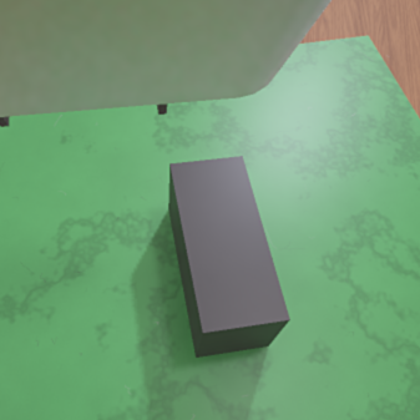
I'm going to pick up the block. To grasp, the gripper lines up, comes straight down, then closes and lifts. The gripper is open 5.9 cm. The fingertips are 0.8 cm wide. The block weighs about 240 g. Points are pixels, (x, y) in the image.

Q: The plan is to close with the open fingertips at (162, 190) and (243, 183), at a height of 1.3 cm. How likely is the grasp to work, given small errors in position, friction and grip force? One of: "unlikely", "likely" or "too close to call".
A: likely
